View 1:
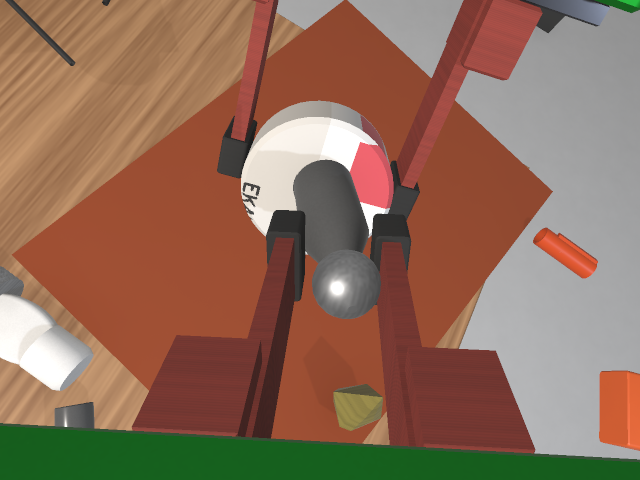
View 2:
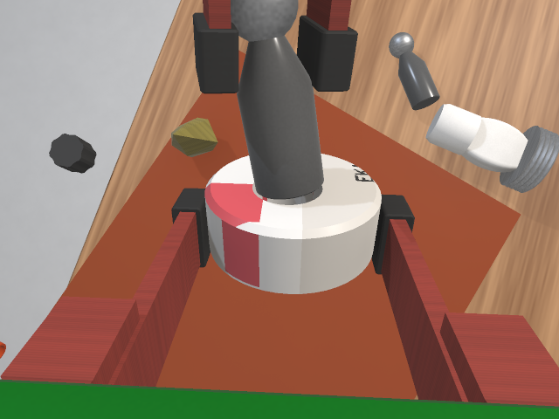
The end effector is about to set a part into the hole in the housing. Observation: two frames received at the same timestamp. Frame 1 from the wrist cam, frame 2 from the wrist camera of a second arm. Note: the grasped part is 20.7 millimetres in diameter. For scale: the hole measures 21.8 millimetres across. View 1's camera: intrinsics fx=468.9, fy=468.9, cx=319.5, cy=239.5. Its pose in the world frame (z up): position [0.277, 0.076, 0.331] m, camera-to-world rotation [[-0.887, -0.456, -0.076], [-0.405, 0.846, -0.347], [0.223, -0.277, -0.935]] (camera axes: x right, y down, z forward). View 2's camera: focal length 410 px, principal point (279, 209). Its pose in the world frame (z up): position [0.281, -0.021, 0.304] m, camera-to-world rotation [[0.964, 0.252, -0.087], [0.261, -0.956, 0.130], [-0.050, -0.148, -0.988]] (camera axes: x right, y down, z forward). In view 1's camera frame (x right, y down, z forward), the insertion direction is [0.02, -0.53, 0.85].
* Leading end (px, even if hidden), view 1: (323, 185)
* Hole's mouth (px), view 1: (323, 188)
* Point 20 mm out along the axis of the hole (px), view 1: (322, 216)
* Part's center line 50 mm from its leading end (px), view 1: (346, 285)
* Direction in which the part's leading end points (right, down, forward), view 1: [-0.12, -0.63, 0.77]
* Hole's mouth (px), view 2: (287, 187)
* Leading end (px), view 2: (289, 185)
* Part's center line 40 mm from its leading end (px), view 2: (267, 44)
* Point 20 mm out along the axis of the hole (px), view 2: (289, 125)
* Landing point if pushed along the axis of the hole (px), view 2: (289, 190)
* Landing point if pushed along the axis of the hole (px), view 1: (323, 182)
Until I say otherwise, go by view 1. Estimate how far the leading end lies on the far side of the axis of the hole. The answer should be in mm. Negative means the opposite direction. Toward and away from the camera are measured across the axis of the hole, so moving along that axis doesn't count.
-2
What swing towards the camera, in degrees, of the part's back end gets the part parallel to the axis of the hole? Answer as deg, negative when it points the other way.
7
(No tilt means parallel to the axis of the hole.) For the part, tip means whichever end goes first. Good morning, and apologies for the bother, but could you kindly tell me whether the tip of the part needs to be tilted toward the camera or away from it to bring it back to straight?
Away
